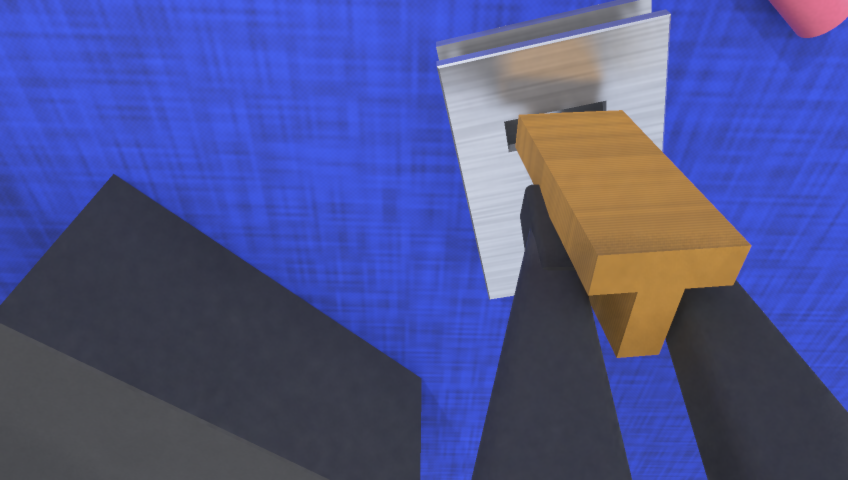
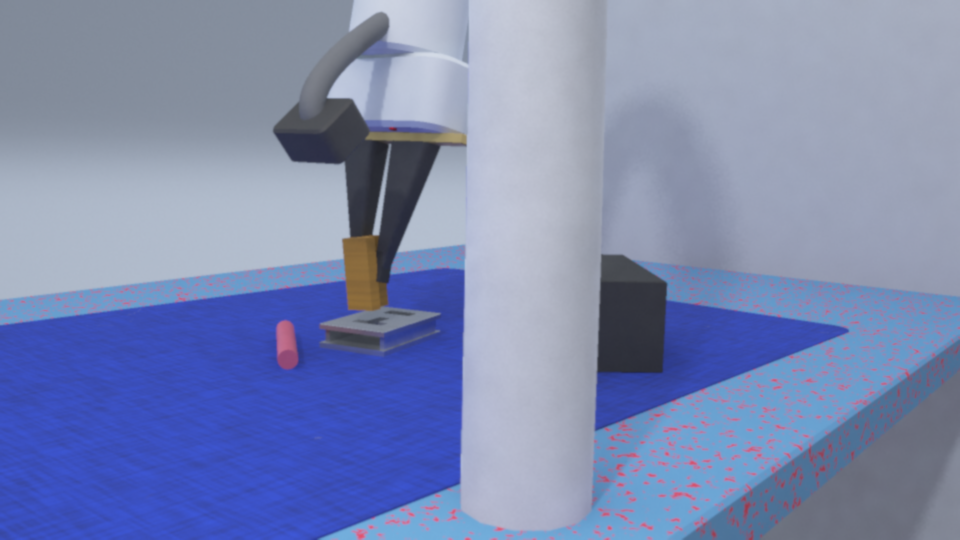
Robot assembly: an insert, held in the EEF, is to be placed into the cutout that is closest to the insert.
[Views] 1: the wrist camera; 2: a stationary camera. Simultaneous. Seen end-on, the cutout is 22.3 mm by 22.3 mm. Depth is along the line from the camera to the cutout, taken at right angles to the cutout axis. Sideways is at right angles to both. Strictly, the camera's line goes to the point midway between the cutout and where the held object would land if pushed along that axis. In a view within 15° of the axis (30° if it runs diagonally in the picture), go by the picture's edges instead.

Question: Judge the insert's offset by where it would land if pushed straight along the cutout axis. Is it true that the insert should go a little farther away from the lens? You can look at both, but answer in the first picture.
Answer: Yes
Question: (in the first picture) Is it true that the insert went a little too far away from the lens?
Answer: No
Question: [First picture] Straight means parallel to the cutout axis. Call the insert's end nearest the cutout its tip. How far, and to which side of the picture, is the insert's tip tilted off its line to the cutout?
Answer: 6° to the left
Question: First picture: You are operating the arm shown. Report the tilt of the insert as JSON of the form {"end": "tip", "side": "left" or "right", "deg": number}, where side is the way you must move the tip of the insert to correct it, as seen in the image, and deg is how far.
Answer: {"end": "tip", "side": "right", "deg": 6}
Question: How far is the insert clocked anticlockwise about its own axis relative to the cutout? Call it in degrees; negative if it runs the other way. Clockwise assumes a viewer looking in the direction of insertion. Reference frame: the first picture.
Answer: -13
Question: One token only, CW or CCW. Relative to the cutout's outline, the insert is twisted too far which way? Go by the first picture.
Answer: CW
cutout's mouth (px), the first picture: (558, 154)
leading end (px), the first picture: (563, 159)
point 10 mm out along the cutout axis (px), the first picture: (567, 177)
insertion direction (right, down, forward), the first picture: [0.00, -0.63, 0.78]
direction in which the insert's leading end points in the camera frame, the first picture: [-0.10, -0.60, 0.79]
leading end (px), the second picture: (372, 307)
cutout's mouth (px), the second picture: (375, 320)
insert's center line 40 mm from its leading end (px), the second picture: (367, 244)
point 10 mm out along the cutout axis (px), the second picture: (375, 305)
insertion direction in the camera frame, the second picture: [-0.02, 0.99, 0.13]
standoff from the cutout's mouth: 0.009 m
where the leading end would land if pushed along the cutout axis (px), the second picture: (372, 321)
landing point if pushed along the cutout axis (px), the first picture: (555, 139)
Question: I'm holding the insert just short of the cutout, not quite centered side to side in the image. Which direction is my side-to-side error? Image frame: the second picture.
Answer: Leftward.
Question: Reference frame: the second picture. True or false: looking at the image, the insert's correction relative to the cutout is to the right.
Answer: True
